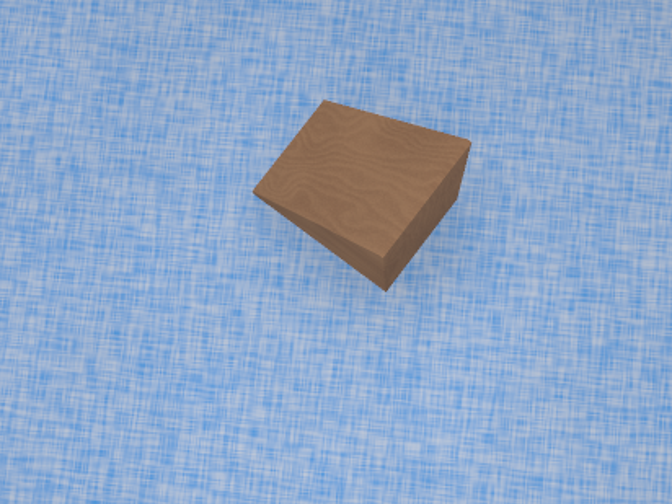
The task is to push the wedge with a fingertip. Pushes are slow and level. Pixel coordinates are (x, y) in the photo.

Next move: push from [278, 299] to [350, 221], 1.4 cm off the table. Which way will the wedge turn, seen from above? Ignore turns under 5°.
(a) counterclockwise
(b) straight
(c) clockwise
b
